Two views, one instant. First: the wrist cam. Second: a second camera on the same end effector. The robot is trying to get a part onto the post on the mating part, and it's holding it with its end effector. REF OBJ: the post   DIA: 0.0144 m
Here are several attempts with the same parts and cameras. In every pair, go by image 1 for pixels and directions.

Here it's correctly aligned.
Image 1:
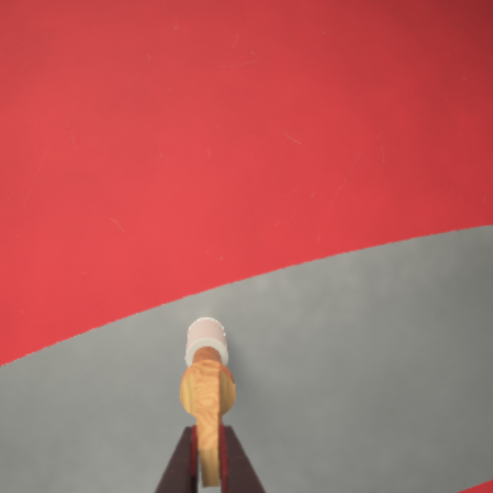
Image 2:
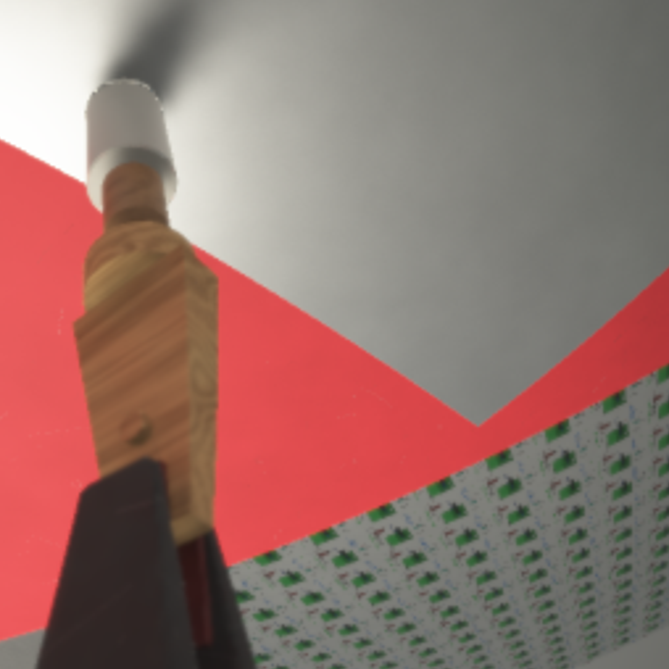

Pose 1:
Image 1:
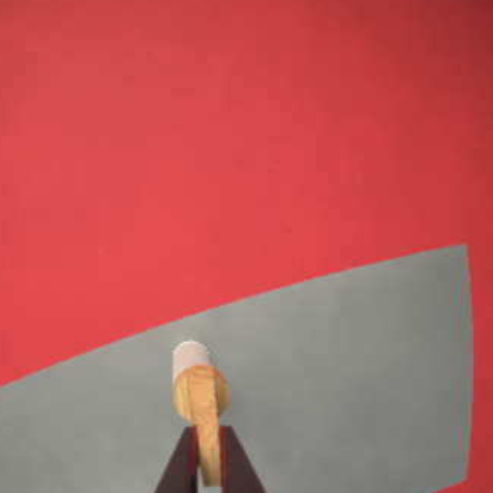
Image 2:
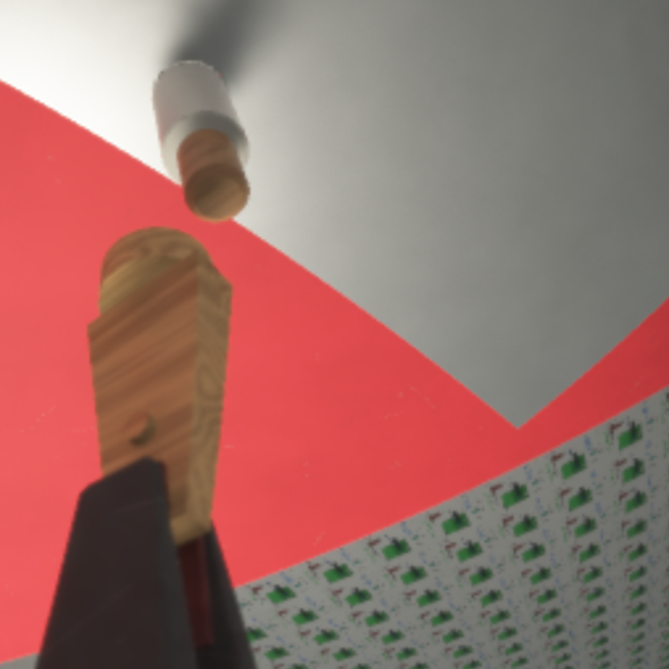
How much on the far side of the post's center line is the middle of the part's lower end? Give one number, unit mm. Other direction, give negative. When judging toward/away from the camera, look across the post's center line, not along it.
-16

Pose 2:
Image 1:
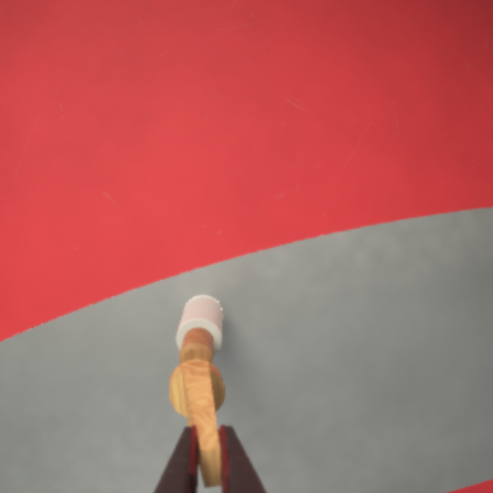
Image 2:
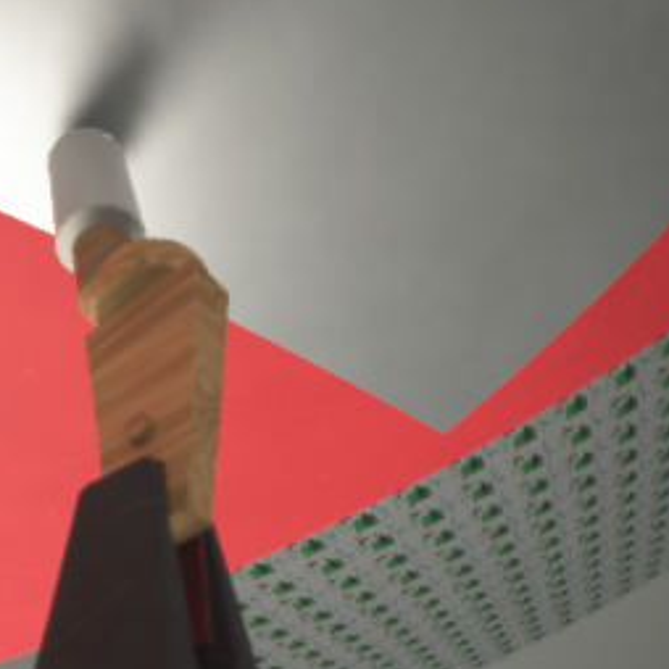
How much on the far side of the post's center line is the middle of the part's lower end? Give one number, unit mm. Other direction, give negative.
10
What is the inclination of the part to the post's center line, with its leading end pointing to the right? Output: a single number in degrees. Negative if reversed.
-7.9

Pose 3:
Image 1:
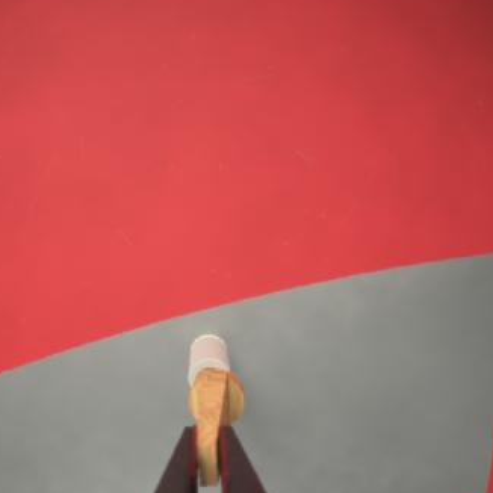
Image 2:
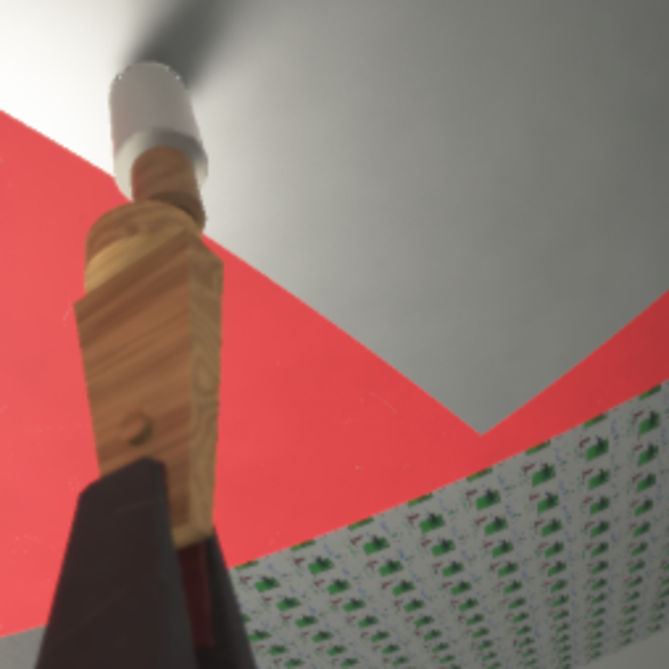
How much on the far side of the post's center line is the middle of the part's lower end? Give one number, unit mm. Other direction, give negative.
-5
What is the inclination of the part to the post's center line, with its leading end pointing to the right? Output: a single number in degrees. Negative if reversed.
4.3

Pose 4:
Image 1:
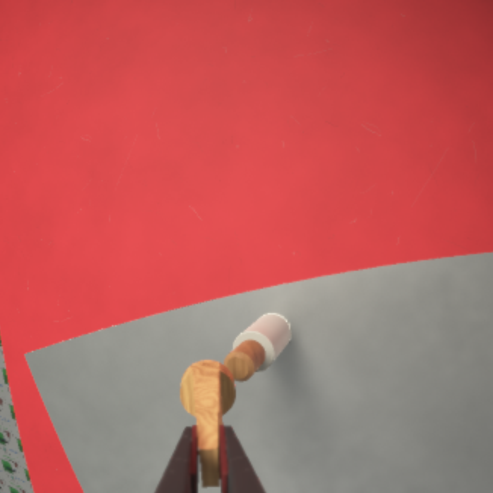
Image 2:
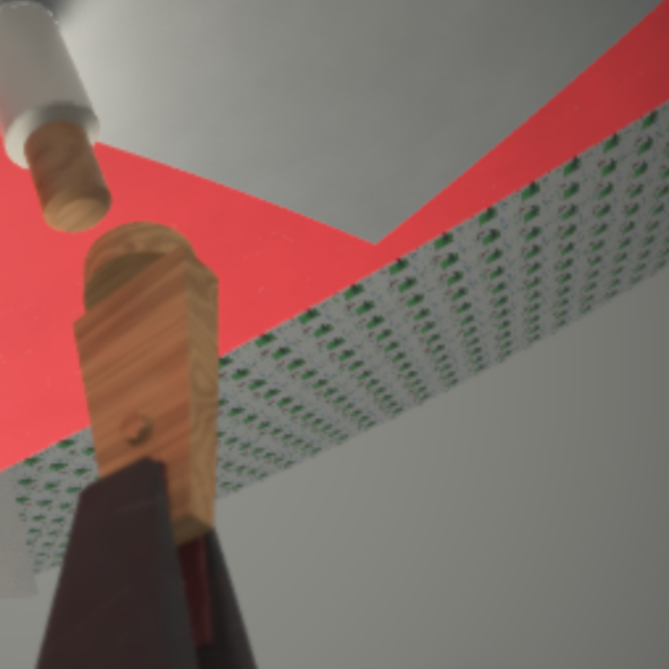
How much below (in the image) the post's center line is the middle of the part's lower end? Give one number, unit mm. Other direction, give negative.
5
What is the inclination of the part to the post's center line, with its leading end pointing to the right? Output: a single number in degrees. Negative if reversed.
-23.7

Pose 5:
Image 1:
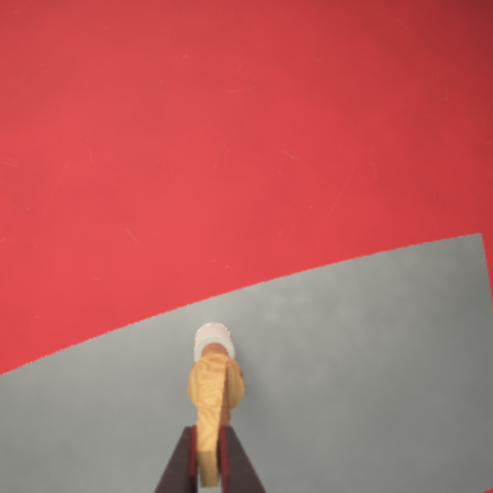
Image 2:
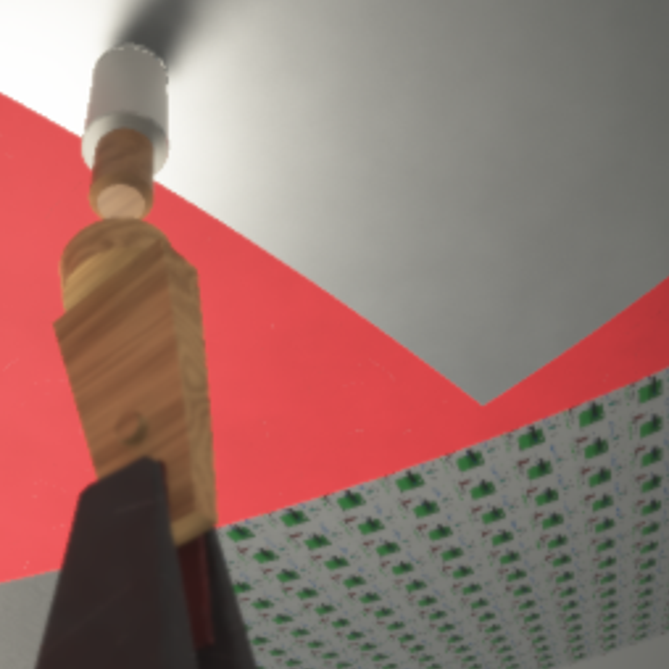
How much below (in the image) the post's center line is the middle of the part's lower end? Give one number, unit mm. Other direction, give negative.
0
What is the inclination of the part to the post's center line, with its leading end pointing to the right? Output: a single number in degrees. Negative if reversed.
3.8
